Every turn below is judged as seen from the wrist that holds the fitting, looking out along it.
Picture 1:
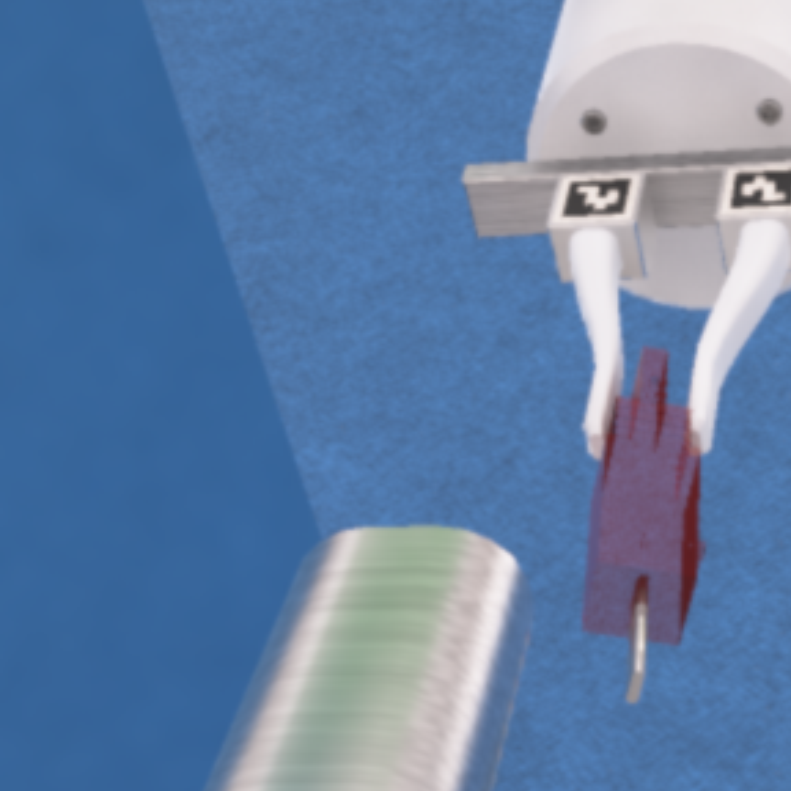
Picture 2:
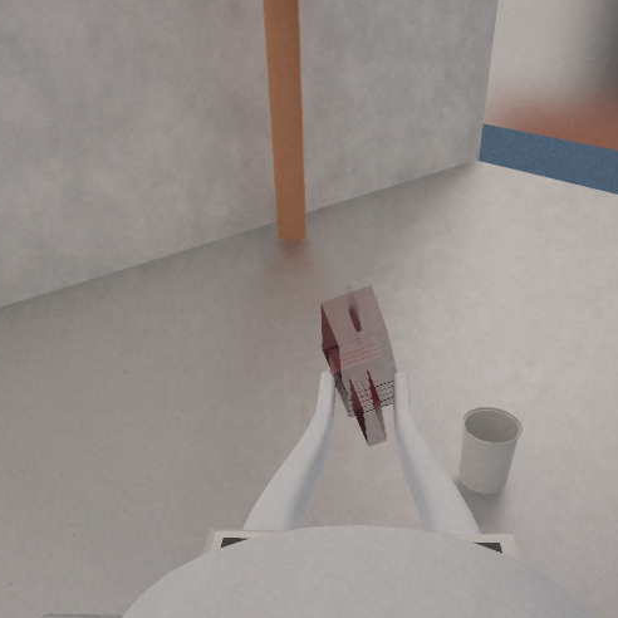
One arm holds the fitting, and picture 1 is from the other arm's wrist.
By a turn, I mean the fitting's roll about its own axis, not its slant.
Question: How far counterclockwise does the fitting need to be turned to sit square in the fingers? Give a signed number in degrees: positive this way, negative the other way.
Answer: -20
